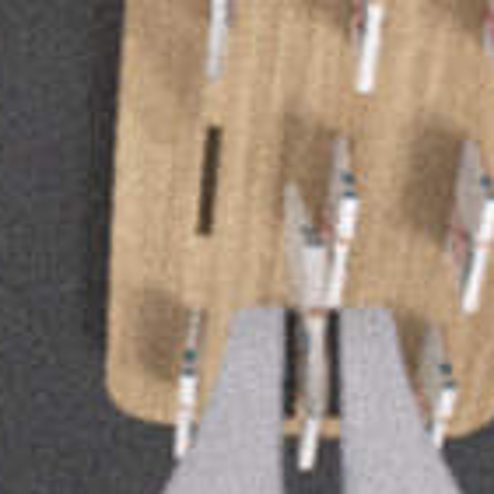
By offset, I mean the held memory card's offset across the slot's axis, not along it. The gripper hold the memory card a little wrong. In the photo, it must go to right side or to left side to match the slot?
Left side
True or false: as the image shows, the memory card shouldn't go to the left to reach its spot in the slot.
False
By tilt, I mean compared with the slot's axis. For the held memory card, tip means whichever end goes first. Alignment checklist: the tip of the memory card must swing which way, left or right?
right
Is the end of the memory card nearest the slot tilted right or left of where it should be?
left
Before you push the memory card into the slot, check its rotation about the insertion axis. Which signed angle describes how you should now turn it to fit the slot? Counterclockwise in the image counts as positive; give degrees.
-6°
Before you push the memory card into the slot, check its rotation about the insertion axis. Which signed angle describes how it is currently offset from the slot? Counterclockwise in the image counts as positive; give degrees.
+6°
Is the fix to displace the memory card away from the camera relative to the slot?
Yes
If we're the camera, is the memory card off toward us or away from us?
toward us
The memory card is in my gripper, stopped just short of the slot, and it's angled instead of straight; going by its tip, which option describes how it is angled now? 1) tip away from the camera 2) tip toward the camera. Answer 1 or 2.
1
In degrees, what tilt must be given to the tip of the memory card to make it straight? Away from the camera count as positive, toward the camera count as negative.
-20°
